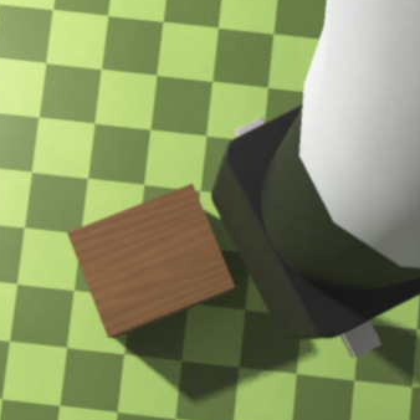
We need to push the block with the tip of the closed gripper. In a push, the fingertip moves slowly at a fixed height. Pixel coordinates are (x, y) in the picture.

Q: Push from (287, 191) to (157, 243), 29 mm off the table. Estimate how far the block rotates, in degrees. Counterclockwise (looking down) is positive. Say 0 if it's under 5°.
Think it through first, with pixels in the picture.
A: In the picture, it goes mostly left.
The center of mass is at (151, 264).
The push's line passes above the center of mass.
Pushing left, above the center of mass, turns it counterclockwise.
Answer: 10
